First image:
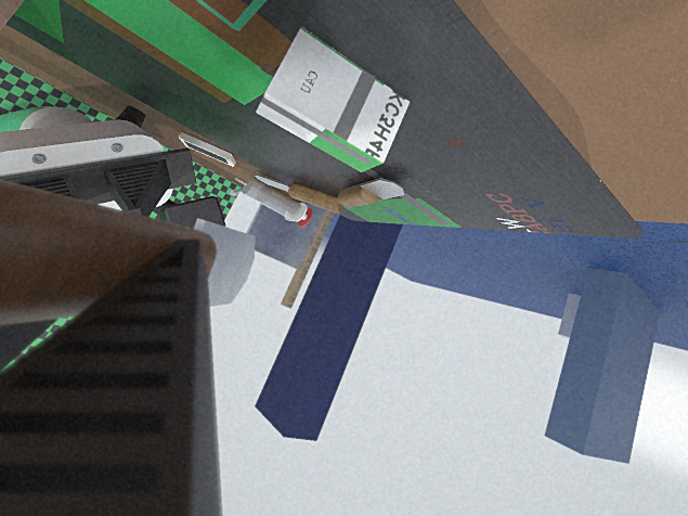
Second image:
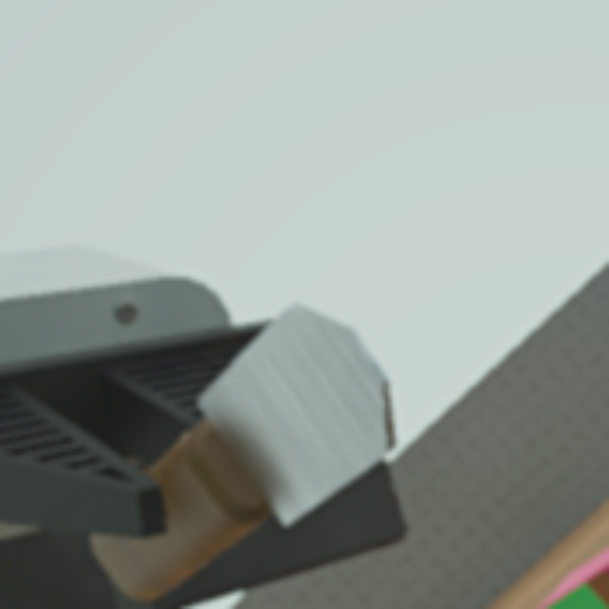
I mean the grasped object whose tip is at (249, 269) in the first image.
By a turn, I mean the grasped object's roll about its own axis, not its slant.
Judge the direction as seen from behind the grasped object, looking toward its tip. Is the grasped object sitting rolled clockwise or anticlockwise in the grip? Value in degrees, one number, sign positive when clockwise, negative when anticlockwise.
16

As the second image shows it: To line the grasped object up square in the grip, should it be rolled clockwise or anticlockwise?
clockwise

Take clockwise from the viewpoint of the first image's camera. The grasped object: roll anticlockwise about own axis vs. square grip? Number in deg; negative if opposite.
-16

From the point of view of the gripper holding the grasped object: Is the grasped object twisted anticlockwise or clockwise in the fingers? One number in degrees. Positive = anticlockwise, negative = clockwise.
-16
